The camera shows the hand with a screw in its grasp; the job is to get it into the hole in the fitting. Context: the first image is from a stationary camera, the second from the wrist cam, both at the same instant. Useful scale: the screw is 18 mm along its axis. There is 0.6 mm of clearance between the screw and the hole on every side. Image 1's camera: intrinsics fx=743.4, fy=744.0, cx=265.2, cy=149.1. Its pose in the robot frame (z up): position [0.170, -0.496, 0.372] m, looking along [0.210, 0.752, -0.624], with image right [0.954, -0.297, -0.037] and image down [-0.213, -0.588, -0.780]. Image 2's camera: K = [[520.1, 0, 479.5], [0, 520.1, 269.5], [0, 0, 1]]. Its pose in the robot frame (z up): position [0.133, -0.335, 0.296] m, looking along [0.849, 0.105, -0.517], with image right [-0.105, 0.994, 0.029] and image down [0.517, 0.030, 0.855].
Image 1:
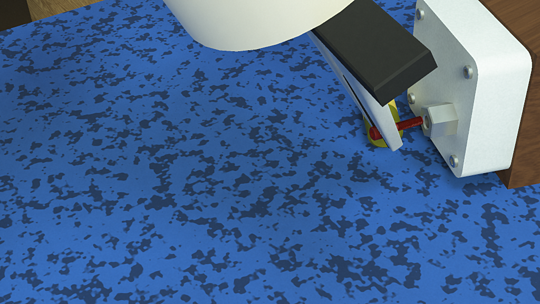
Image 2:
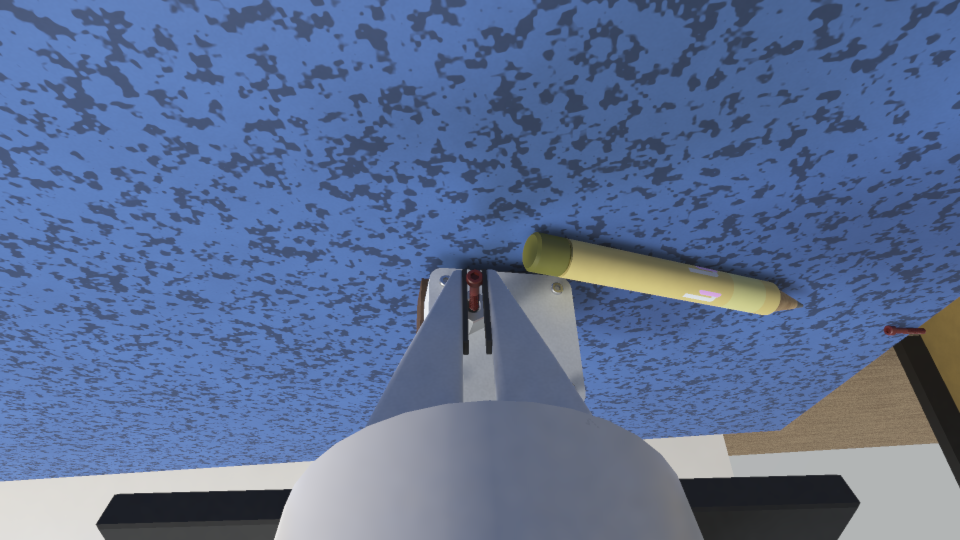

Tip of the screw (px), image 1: (421, 120)
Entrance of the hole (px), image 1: (425, 122)
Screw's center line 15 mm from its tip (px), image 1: (381, 131)
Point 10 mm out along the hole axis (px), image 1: (397, 127)
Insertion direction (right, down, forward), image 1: [0.97, -0.17, 0.15]
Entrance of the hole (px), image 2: (472, 305)
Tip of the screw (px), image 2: (474, 306)
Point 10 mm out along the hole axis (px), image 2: (478, 289)
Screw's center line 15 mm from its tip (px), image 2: (474, 282)
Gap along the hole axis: 1.8 mm
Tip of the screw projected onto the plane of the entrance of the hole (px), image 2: (473, 308)
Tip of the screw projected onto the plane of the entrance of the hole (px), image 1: (426, 119)
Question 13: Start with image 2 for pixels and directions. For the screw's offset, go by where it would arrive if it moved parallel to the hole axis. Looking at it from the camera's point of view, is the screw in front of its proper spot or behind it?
front
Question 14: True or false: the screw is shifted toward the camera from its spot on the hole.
True
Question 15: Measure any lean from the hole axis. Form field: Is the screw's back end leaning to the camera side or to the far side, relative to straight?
The back end leans 4° to the camera side.
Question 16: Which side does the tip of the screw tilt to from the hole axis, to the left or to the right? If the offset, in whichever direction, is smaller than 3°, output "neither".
Right
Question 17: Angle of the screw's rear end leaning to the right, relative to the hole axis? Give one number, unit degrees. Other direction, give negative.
-9
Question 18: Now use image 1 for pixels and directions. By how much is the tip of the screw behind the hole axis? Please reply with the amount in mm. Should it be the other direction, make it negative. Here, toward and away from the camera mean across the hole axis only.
-0.7
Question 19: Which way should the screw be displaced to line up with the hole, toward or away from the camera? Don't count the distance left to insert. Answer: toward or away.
away
